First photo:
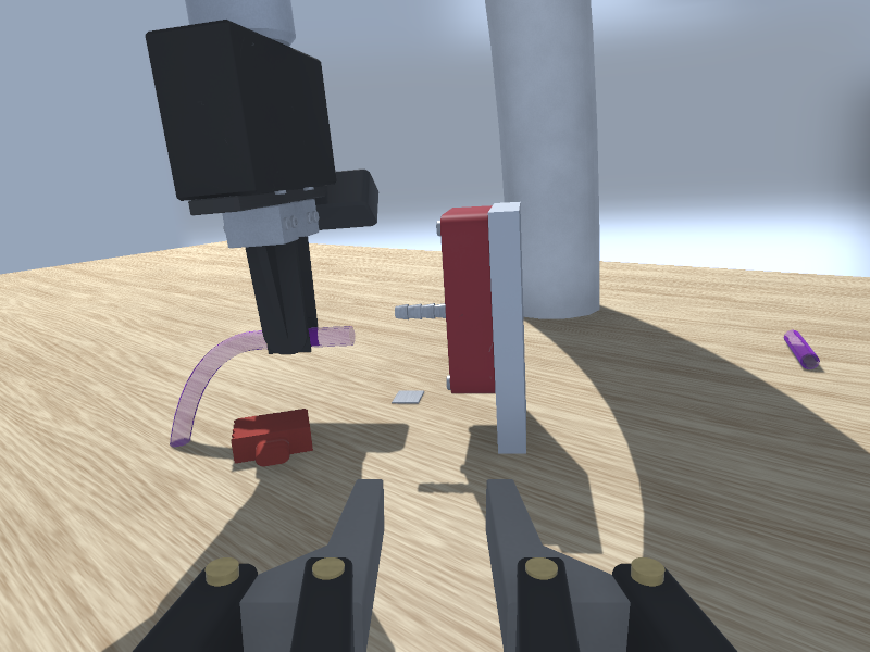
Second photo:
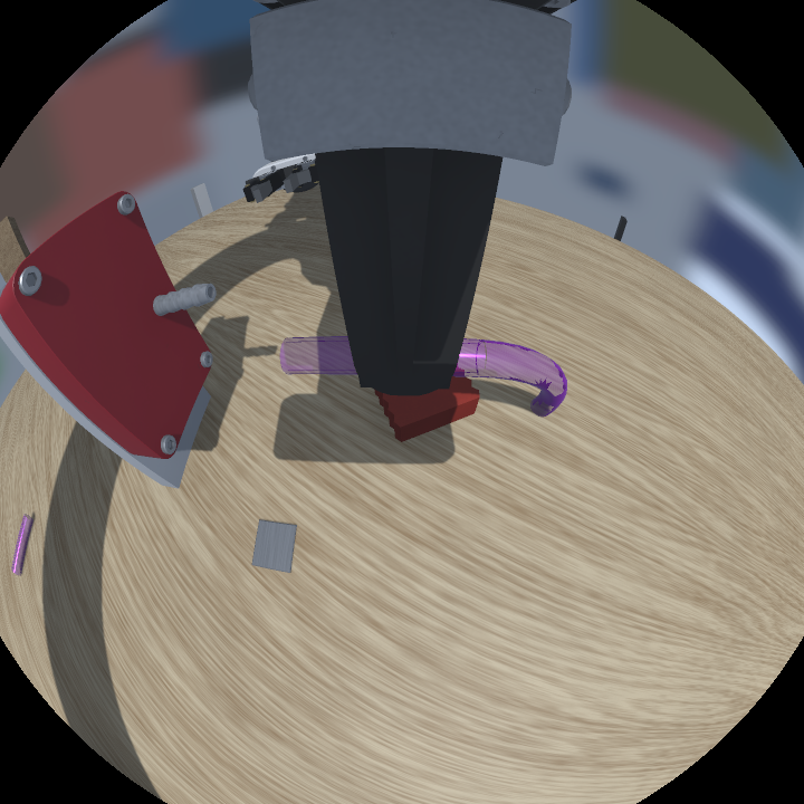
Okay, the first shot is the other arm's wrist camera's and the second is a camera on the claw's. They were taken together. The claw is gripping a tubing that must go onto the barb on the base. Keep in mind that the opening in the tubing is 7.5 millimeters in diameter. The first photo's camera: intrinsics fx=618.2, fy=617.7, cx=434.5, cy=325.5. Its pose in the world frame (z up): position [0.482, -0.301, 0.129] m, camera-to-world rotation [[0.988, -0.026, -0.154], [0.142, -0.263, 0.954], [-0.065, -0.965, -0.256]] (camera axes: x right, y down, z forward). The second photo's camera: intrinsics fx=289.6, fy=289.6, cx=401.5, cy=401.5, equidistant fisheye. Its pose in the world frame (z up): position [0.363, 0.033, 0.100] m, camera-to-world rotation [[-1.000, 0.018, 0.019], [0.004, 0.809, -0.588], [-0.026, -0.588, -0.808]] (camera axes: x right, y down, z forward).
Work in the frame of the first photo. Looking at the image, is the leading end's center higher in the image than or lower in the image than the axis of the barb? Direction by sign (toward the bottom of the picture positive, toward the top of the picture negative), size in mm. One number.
10.5
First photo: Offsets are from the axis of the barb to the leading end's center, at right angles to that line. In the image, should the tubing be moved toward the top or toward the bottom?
Top
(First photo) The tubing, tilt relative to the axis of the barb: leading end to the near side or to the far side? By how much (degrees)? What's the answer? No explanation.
near side, 2°
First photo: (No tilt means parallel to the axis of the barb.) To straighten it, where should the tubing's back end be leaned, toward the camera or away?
It should be leaned toward the camera.
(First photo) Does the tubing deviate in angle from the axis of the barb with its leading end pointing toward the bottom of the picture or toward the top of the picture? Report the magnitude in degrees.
up, 1°
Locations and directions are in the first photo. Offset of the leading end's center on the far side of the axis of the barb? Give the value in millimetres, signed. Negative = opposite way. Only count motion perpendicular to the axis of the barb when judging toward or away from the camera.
18.6
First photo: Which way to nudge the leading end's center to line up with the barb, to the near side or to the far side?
near side
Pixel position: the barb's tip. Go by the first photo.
(395, 312)
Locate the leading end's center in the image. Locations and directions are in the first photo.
(352, 335)
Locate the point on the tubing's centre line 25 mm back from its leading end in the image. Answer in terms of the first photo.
(304, 338)
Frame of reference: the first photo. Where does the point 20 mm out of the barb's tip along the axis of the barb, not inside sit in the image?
(353, 313)
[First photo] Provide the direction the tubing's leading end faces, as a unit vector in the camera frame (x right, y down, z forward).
[0.98, -0.05, -0.19]
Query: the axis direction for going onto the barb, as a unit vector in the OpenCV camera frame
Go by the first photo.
[0.99, -0.03, -0.15]
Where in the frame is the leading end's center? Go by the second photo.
(286, 356)
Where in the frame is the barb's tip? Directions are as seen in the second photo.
(210, 292)
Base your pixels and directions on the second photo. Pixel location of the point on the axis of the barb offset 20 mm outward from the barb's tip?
(266, 281)
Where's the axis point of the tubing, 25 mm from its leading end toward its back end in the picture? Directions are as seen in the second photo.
(380, 355)
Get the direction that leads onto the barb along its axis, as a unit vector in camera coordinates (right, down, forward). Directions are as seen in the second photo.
[-1.00, 0.02, 0.02]
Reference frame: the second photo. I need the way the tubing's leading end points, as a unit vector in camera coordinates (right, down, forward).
[-1.00, -0.02, 0.01]
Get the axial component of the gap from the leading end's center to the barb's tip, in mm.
26.3 mm
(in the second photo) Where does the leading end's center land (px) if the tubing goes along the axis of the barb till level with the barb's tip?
(210, 362)
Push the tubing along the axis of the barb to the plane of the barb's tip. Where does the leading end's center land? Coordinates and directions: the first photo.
(404, 334)
